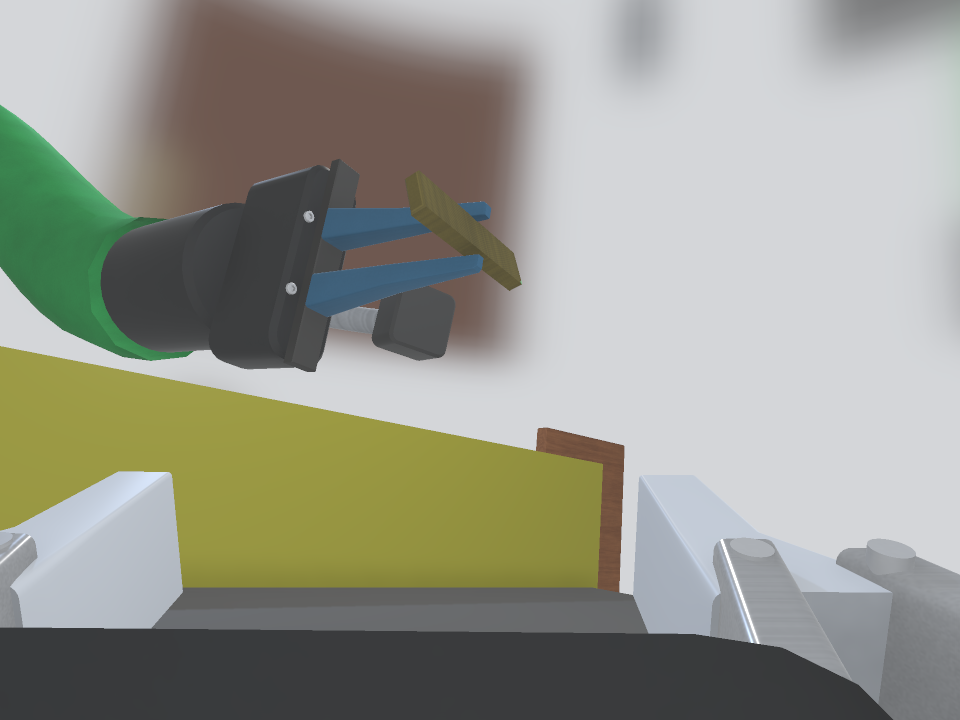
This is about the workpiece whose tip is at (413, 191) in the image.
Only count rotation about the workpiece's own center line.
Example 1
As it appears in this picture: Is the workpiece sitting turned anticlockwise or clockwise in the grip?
Anticlockwise
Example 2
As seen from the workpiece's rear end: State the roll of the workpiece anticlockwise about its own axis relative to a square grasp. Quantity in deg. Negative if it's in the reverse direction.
-22.2
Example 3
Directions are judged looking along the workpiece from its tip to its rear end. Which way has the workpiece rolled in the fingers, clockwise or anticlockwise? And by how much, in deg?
Anticlockwise, 22.2°
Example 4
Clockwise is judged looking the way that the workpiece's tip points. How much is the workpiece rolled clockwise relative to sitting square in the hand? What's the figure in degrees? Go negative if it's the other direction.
22.2
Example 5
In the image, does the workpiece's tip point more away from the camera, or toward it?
Toward
